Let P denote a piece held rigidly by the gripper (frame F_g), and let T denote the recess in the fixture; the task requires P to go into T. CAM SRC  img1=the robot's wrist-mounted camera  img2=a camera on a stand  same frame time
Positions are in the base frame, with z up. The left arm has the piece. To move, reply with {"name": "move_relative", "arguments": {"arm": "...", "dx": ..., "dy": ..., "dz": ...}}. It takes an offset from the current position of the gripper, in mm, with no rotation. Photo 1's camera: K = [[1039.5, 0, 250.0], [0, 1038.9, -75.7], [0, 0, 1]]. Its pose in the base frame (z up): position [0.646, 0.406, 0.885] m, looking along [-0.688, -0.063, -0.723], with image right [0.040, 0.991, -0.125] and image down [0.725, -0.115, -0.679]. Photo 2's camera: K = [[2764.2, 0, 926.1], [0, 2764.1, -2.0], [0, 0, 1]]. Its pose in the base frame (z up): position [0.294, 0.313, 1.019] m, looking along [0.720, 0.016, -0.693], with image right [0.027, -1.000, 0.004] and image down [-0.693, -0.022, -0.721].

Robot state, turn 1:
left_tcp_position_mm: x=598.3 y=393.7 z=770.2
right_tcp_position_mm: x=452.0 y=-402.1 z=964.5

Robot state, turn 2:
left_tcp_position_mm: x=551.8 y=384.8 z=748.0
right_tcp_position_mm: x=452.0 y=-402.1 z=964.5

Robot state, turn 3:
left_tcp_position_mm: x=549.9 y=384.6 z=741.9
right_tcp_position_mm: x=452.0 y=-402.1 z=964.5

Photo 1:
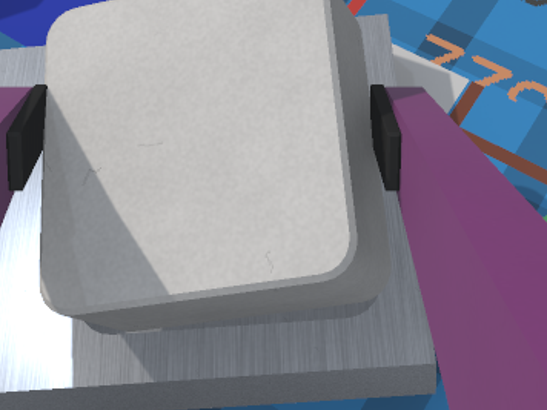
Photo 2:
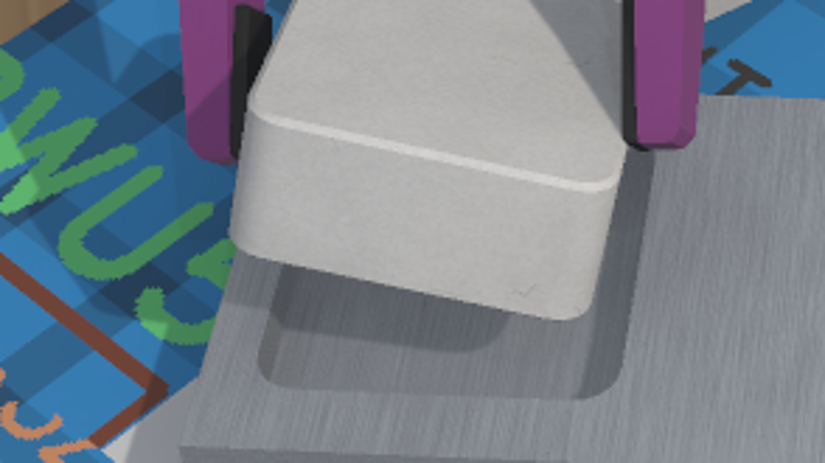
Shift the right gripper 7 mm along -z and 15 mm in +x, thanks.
{"name": "move_relative", "arguments": {"arm": "right", "dx": 15.0, "dy": 0.0, "dz": -7.0}}

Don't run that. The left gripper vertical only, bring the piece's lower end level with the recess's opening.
{"name": "move_relative", "arguments": {"arm": "left", "dx": 0.0, "dy": 0.0, "dz": -10.7}}

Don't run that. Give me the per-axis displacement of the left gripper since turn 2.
x=-1.9 y=-0.2 z=-6.1
